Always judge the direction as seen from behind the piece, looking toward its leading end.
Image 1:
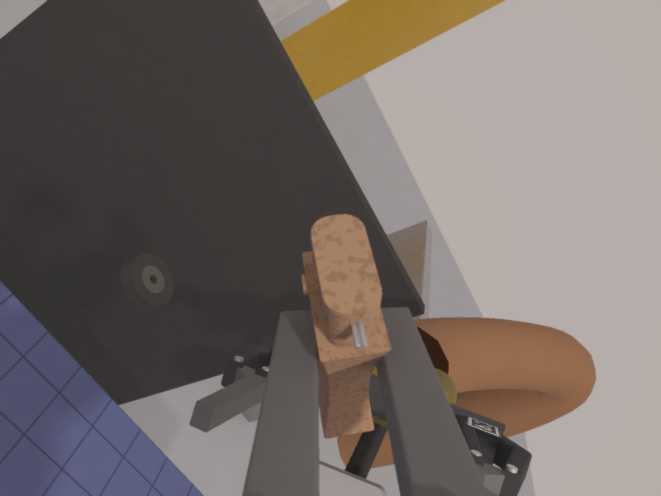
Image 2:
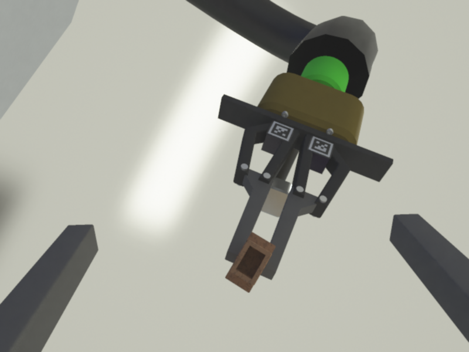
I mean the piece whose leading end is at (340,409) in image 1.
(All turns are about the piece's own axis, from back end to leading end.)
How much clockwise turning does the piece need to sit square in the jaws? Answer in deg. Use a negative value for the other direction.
8

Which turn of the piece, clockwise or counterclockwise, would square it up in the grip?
clockwise

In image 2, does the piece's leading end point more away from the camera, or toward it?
toward
